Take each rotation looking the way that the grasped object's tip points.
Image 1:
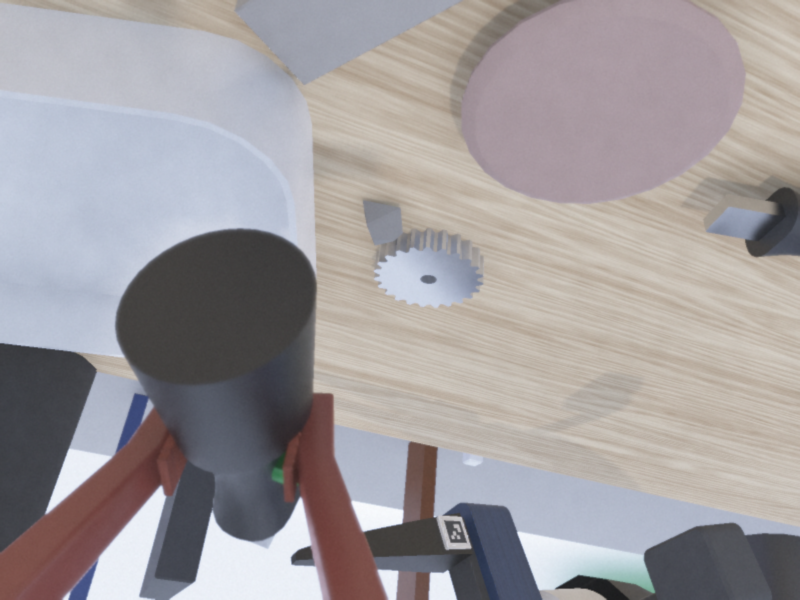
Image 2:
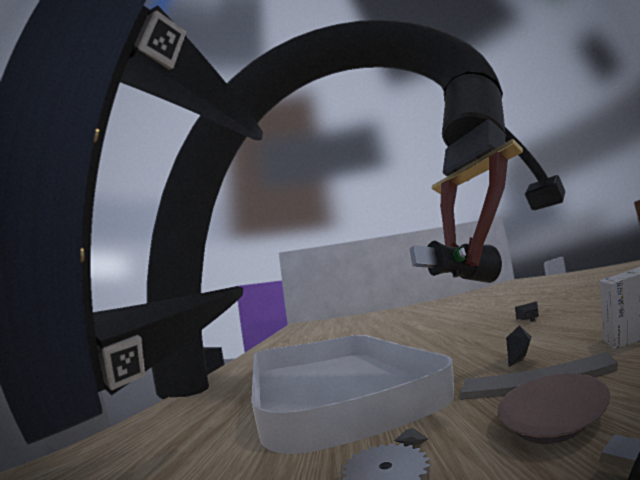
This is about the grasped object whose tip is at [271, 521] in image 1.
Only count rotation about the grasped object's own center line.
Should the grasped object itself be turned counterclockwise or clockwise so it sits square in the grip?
Counterclockwise
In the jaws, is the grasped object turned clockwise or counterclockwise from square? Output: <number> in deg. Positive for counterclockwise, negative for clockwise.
-18
